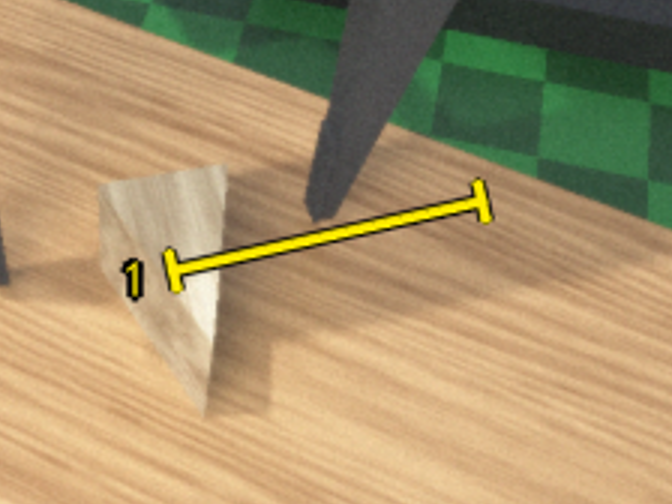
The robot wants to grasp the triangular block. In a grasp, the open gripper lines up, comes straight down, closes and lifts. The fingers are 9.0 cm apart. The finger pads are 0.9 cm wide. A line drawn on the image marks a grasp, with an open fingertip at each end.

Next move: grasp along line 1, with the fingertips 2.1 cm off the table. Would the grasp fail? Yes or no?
Yes
